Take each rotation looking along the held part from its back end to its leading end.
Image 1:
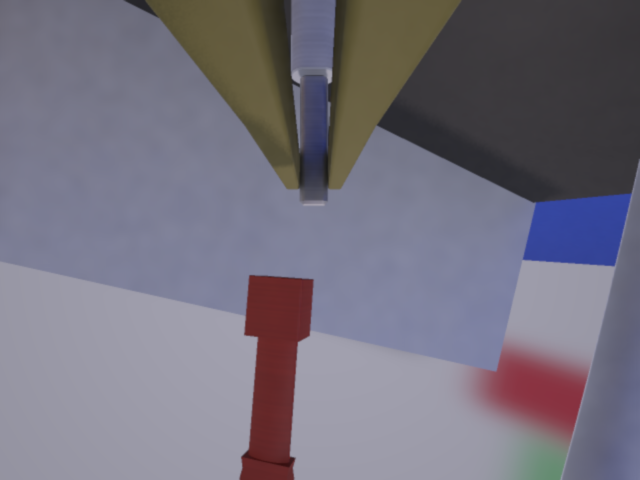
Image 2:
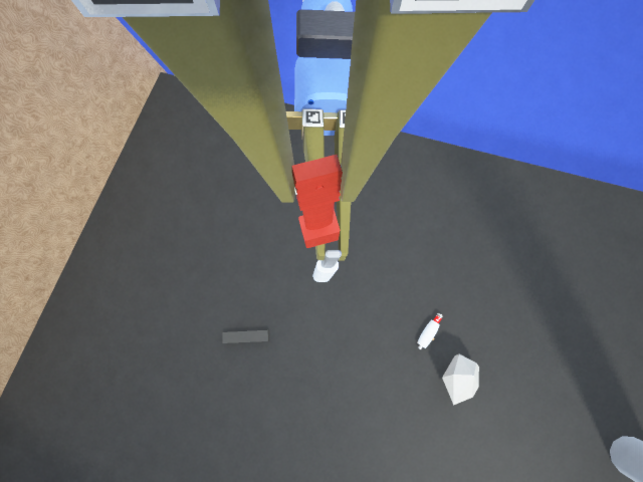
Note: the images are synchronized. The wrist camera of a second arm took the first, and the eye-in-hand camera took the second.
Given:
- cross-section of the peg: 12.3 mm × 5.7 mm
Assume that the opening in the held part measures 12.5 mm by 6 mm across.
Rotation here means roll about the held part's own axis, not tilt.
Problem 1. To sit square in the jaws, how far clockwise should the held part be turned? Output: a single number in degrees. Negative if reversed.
+14.9
